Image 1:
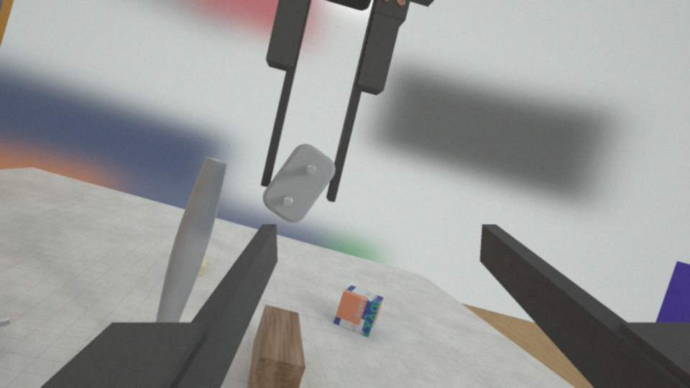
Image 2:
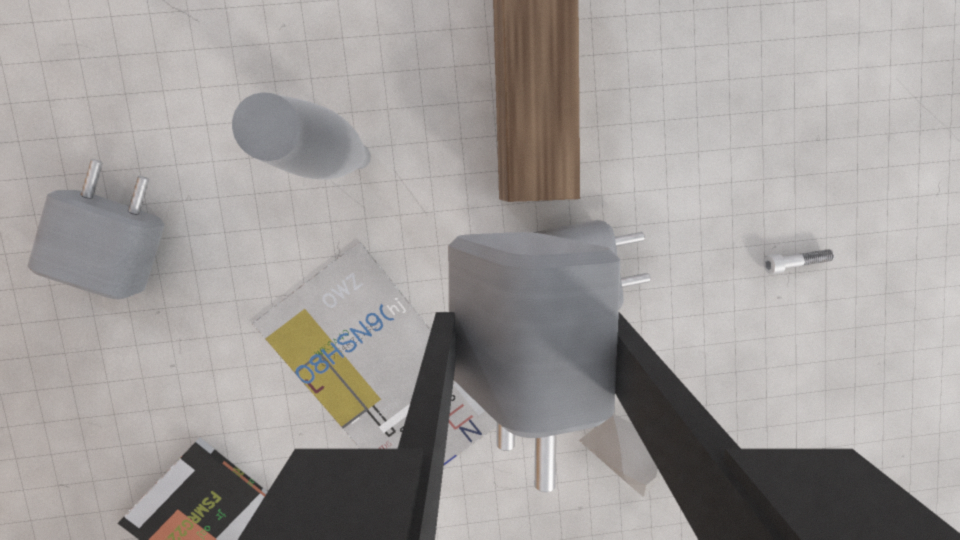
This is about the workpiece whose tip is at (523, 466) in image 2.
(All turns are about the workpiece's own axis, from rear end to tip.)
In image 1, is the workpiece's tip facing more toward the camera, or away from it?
toward
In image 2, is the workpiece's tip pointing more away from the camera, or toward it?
away
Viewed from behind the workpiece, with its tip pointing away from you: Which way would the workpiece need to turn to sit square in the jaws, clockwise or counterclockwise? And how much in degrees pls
clockwise, 22°
